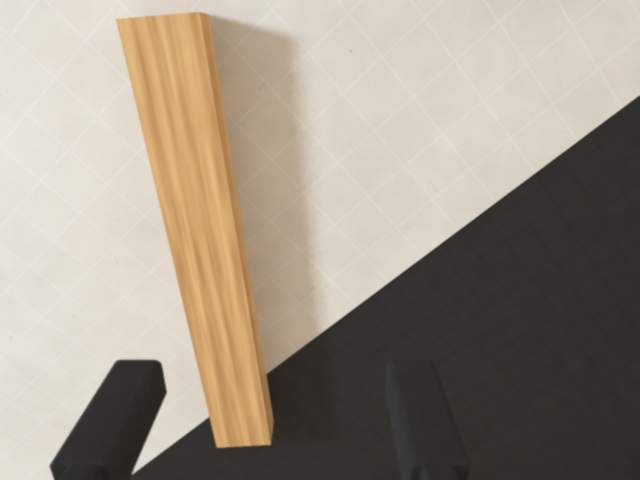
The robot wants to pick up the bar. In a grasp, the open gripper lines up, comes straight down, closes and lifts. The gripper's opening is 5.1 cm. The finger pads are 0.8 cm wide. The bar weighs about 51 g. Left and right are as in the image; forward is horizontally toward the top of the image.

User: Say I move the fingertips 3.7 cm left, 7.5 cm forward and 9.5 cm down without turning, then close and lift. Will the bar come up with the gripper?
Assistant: Yes.

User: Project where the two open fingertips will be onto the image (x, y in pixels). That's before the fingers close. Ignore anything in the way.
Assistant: [116, 30] and [259, 30]

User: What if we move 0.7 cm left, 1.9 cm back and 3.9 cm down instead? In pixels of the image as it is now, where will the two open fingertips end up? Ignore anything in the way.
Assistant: [188, 342] and [344, 342]

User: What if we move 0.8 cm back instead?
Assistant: [169, 402] and [383, 402]

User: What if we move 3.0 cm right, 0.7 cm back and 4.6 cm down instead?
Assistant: [301, 298] and [455, 298]
